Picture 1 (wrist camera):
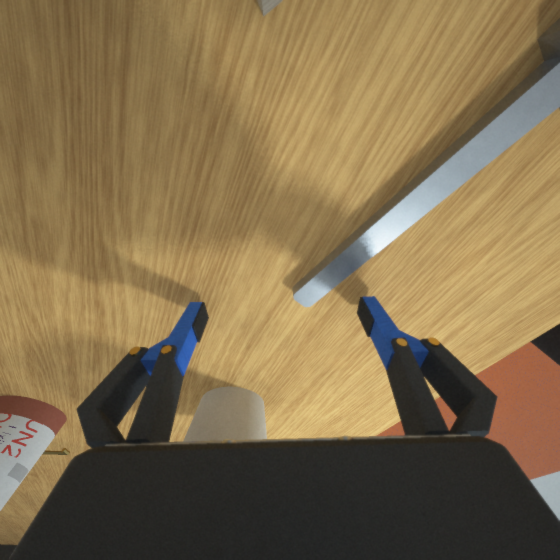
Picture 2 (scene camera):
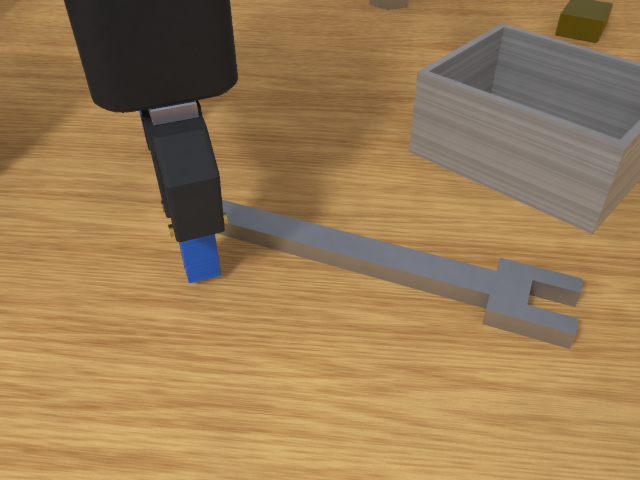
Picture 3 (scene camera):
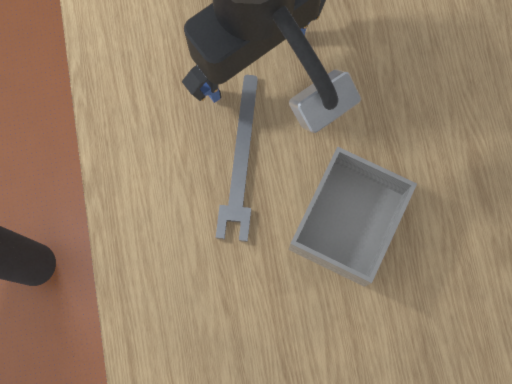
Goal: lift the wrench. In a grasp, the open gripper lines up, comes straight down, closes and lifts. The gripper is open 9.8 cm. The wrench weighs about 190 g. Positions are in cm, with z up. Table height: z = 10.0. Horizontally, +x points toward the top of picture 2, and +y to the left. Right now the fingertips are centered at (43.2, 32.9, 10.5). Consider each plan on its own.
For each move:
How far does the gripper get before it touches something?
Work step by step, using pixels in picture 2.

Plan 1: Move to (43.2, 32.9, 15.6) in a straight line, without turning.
Path of the gripper's tip: (178, 199) to (159, 104)
Height above the table: 0.5 cm to 5.6 cm
Nothing is in the way.
Answer: All the way

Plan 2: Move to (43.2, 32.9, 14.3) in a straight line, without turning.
Path of the gripper's tip: (178, 199) to (164, 130)
Height above the table: 0.5 cm to 4.3 cm
Nothing is in the way.
Answer: All the way

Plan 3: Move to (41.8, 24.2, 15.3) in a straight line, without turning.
Path of the gripper's tip: (178, 199) to (363, 125)
Height above the table: 0.5 cm to 5.3 cm
Nothing is in the way.
Answer: All the way
